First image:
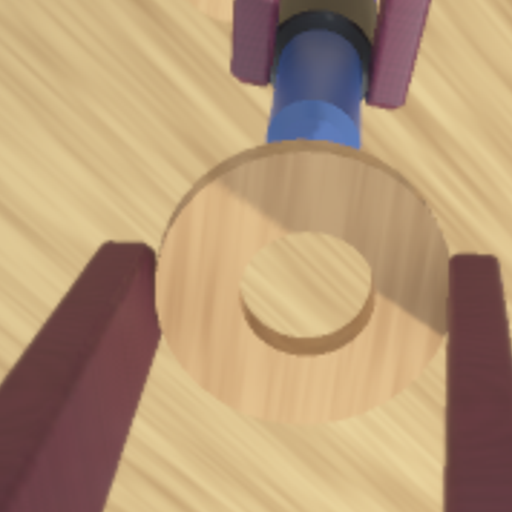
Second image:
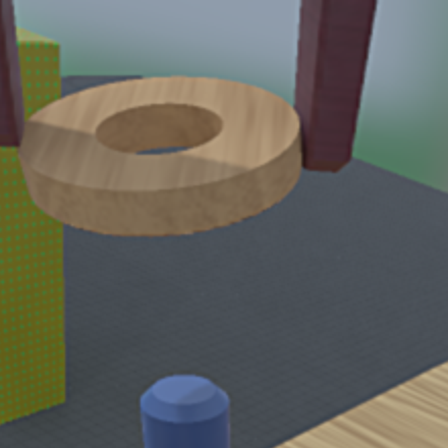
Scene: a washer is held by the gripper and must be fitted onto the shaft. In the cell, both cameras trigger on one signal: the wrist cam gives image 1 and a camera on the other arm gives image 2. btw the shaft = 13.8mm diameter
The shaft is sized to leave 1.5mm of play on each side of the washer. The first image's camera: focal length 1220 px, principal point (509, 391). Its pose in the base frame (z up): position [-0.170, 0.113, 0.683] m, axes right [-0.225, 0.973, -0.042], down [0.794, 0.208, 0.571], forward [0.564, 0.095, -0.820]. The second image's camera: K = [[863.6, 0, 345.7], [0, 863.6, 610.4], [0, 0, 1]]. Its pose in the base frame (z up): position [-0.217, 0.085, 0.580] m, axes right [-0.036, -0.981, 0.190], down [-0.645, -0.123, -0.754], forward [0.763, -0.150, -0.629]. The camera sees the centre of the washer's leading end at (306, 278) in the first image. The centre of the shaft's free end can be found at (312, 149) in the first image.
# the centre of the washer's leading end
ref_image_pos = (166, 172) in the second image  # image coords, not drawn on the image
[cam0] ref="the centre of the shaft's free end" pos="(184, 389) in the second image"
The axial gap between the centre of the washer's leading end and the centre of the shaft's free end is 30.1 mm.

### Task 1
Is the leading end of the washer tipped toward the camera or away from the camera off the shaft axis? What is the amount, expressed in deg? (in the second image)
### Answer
Away, 8°
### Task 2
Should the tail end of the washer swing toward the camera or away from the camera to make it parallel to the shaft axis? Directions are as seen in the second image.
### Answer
Away
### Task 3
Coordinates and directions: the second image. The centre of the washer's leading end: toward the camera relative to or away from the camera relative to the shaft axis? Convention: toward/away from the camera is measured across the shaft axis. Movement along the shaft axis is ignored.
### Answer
Away
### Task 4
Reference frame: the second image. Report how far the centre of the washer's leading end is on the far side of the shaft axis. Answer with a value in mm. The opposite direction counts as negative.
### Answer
4.3
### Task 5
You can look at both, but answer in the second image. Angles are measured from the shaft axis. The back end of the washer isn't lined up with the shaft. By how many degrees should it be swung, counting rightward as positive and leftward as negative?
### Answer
+5°
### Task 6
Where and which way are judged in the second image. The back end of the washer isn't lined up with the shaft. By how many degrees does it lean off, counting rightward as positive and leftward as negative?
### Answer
-5°
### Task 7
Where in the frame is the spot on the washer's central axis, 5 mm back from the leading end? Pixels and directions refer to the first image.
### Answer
(308, 293)
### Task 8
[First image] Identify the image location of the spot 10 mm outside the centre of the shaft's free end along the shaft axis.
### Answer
(310, 179)
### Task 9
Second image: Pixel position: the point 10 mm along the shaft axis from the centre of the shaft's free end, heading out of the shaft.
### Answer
(179, 327)
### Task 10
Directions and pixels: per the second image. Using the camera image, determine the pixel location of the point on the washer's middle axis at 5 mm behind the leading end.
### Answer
(160, 133)
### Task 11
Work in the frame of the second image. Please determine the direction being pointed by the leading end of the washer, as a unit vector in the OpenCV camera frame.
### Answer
[0.01, 0.64, 0.76]
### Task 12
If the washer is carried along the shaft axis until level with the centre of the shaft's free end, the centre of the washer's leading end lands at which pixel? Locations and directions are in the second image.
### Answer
(181, 377)
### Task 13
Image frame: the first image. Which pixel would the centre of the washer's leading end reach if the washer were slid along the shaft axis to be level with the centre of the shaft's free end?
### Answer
(315, 176)
